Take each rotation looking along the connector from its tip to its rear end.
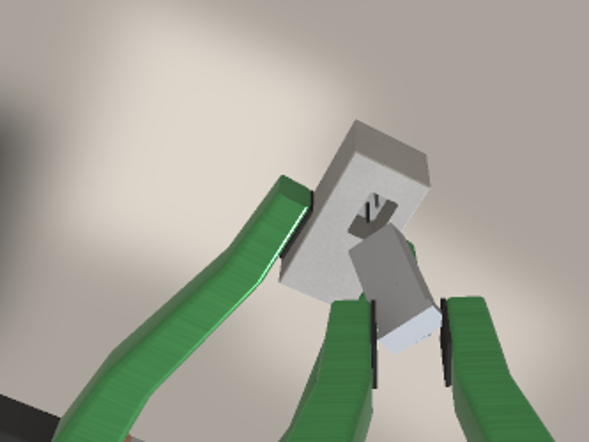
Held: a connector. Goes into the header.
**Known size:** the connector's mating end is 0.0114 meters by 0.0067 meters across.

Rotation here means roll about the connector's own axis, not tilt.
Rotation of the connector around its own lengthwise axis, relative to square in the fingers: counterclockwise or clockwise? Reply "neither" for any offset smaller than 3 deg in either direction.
clockwise
